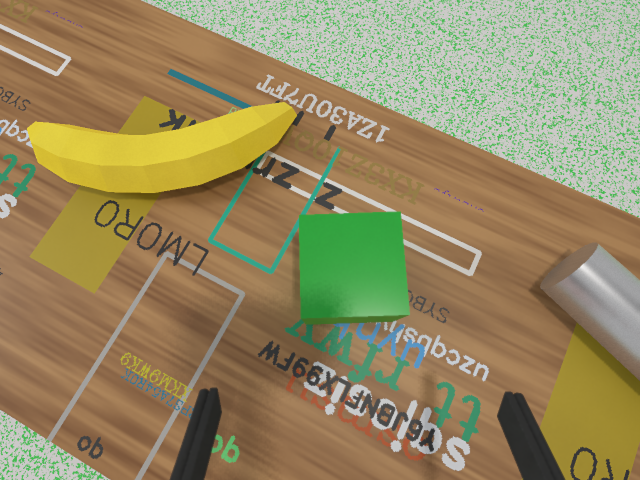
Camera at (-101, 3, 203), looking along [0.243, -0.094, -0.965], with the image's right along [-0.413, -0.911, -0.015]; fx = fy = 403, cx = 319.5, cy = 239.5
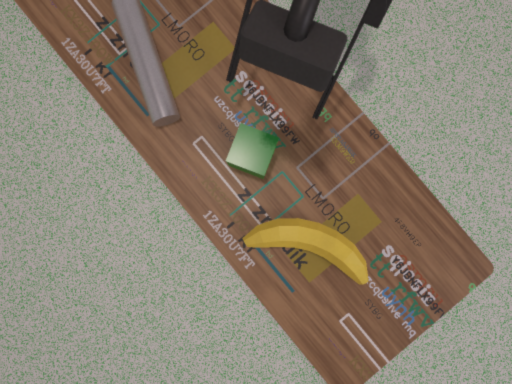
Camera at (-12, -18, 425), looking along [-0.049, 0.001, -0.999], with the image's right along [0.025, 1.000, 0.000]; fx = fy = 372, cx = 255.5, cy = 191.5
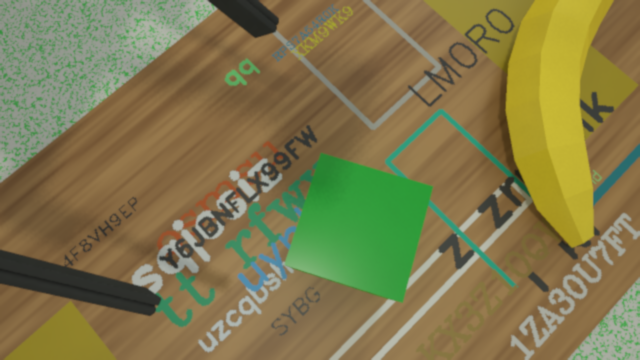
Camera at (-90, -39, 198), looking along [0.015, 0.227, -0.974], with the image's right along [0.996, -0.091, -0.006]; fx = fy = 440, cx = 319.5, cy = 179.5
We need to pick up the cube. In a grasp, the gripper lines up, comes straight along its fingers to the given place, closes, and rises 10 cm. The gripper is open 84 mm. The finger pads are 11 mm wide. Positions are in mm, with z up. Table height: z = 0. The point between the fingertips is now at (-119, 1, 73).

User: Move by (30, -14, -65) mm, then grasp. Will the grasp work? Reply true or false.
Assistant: true
